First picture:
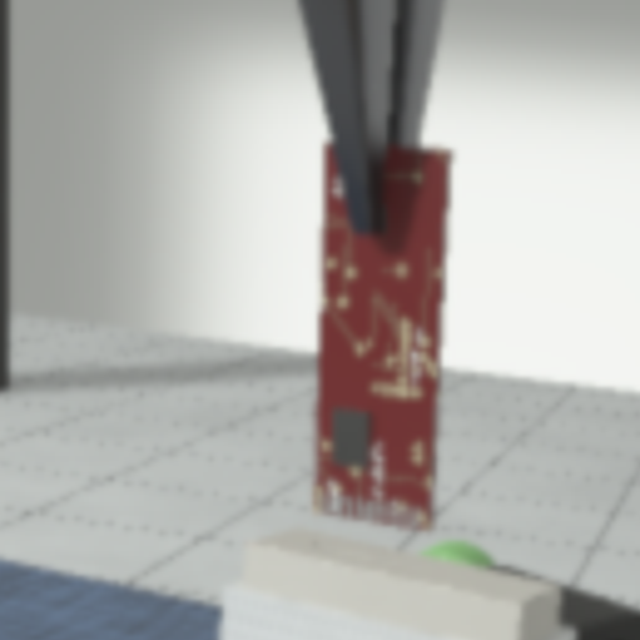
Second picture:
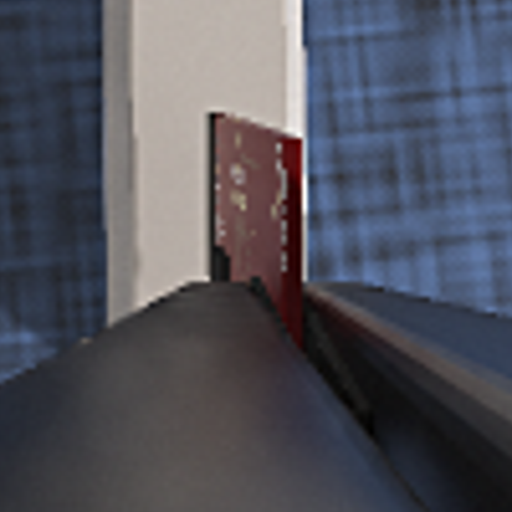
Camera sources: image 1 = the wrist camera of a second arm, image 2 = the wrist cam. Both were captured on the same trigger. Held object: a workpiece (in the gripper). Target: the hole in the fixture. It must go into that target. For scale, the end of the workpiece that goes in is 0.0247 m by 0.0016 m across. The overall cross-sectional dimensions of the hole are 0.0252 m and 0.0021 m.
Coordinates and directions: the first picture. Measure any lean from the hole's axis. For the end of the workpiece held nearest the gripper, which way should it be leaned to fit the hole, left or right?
right
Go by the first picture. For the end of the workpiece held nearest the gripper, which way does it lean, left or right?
left
